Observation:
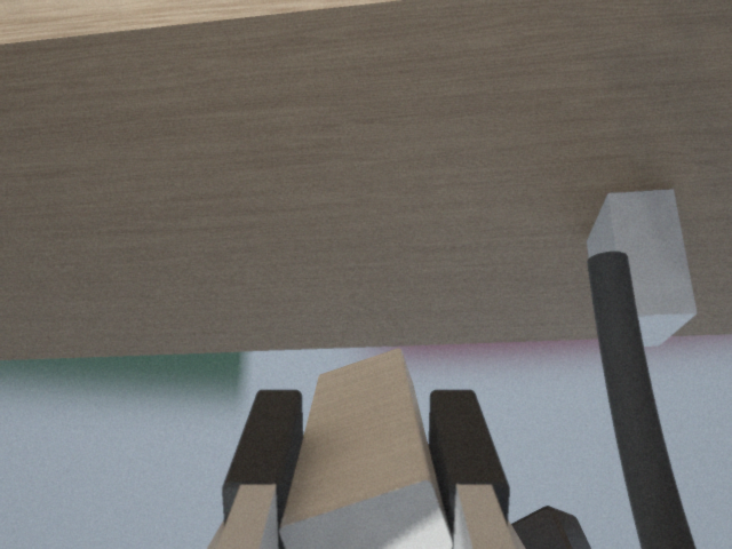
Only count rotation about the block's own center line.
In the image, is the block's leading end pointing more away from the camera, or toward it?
away
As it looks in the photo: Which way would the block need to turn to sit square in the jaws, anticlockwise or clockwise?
clockwise
